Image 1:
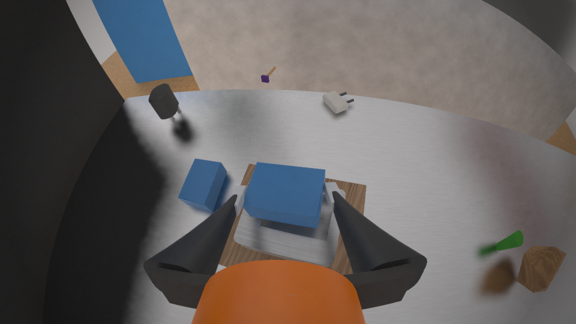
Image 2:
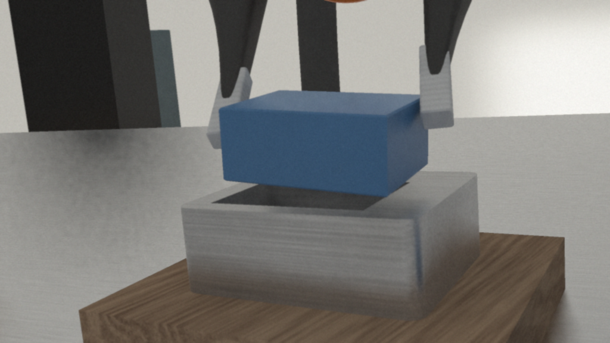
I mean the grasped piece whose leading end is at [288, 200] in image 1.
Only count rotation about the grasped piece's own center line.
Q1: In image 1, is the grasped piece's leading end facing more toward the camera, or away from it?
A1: away
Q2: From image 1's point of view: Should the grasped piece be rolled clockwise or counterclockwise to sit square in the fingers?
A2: counterclockwise
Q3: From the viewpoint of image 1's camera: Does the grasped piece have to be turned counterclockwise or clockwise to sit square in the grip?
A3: counterclockwise
